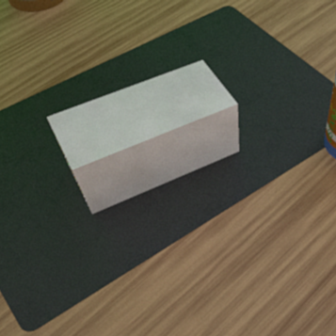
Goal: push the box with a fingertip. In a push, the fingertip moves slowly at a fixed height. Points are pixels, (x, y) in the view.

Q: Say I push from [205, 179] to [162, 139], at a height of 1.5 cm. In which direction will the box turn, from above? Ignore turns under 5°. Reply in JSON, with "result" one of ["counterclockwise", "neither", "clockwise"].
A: {"result": "counterclockwise"}
